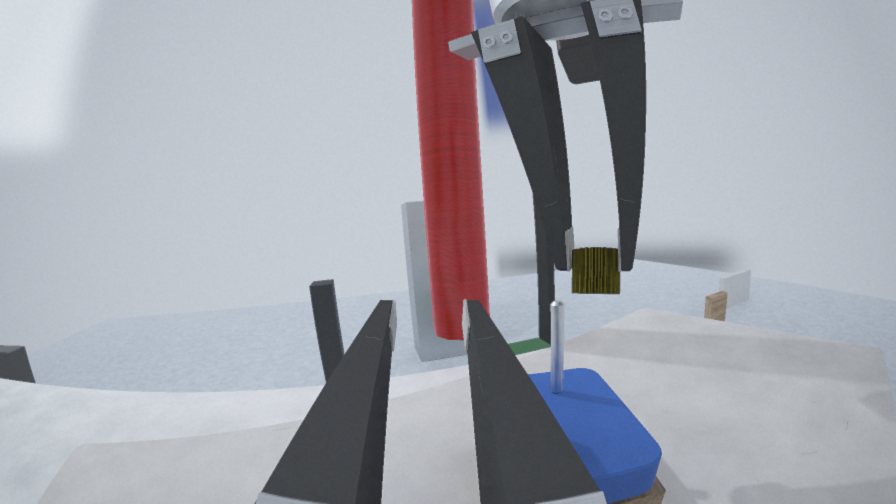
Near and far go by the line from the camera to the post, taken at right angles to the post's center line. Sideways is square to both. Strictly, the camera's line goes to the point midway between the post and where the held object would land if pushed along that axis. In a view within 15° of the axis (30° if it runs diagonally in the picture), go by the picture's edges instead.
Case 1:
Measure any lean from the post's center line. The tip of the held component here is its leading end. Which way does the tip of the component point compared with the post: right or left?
Left
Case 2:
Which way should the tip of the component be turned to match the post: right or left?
Right
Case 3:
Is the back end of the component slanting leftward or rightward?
It slants rightward.
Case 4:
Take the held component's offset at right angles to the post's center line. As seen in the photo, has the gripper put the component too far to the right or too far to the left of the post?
It has put it too far to the right.
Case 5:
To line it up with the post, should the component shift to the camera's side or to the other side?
the other side
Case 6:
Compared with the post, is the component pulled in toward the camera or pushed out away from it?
Pulled in
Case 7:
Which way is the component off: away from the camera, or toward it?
toward
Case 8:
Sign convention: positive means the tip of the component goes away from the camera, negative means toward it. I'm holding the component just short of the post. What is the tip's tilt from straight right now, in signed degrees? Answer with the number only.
-14
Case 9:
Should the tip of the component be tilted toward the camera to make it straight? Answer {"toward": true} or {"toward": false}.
{"toward": false}
